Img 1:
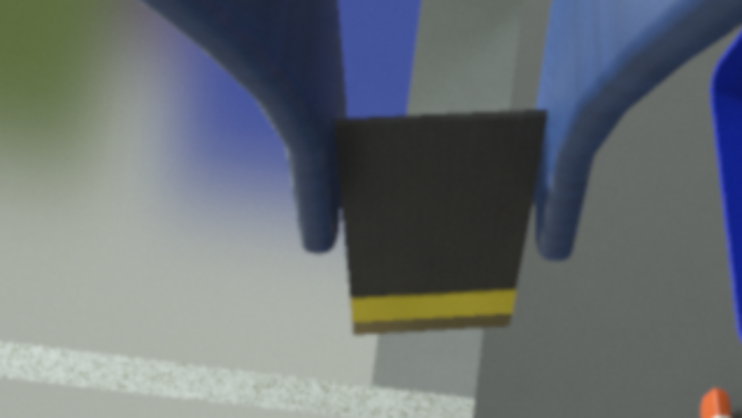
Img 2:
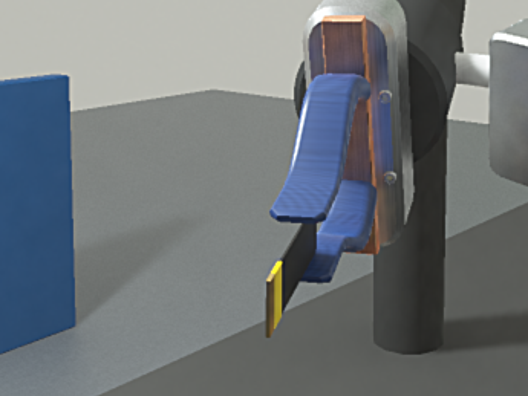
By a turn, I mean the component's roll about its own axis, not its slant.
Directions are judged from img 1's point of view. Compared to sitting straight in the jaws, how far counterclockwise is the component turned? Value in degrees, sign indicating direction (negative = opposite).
6
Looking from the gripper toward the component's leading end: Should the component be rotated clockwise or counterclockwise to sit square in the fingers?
clockwise
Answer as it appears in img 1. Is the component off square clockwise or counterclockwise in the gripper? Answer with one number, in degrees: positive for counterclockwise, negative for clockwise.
6
